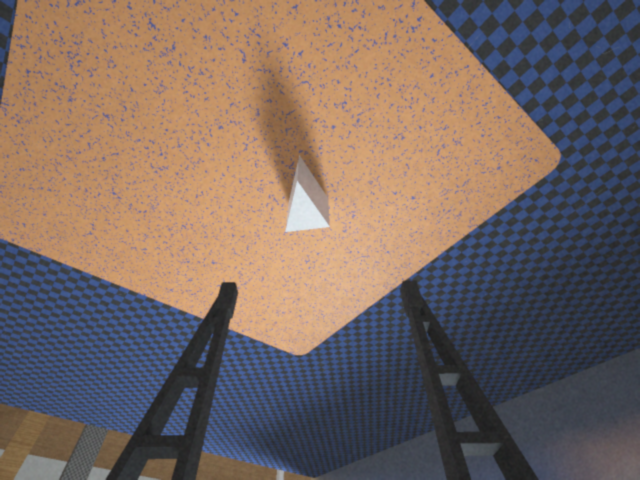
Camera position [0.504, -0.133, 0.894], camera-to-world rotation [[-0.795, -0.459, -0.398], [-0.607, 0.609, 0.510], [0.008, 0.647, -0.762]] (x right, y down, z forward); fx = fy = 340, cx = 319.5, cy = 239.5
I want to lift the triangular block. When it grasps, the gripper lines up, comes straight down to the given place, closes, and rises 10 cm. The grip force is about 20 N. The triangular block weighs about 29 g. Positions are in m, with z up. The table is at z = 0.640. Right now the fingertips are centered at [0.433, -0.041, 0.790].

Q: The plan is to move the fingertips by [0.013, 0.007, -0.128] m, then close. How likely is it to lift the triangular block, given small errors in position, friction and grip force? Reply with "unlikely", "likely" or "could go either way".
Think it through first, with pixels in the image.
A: Open fingertips: [247, 154] and [348, 153]
Their height above the table: 0.022 m
Way in: clear.
Between the pads: nothing. They close 0.009 m to the side of it.
Answer: unlikely

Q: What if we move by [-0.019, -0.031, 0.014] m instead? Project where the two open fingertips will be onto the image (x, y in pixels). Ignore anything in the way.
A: [310, 291] and [496, 289]

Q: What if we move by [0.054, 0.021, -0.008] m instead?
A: [107, 249] and [276, 247]
